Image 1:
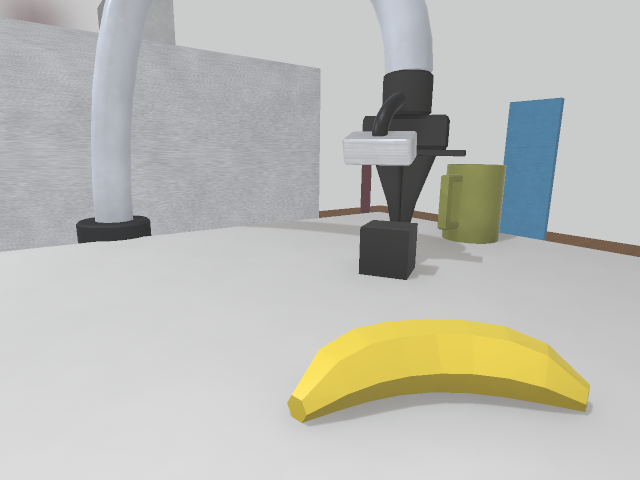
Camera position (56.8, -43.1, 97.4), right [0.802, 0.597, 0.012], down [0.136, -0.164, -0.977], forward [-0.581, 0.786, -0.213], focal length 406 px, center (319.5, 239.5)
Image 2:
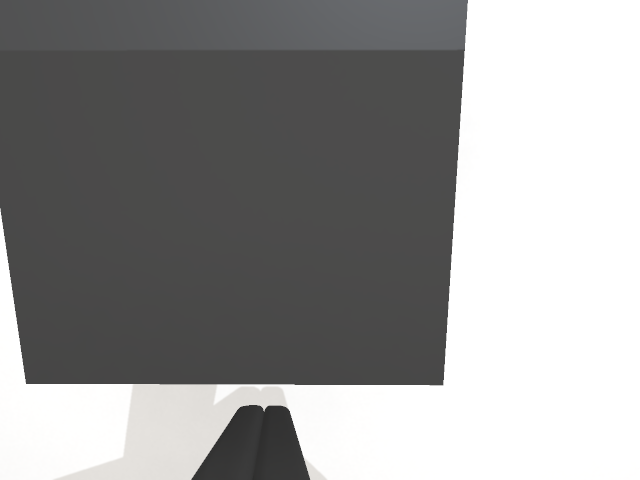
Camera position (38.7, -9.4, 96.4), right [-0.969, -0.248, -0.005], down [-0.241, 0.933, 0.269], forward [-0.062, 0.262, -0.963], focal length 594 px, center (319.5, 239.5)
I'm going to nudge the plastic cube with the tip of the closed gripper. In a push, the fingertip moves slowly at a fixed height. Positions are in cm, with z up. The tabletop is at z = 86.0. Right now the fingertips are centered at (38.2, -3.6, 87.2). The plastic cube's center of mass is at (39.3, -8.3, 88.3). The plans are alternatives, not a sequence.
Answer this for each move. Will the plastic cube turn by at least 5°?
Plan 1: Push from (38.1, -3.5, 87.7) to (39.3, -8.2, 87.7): No.
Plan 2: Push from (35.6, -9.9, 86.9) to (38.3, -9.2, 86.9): Yes.
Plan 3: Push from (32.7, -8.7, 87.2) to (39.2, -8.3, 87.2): No.
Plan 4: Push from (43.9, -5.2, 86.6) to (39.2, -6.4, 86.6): Yes.
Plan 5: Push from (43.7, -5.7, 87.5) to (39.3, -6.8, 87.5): Yes.
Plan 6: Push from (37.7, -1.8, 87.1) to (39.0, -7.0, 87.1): No.
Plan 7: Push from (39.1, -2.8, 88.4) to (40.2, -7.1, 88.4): Yes.
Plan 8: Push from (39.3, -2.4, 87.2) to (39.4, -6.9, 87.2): No.
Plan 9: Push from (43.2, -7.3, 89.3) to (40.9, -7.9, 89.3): No.
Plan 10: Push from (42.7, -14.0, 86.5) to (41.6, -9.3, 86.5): Yes.
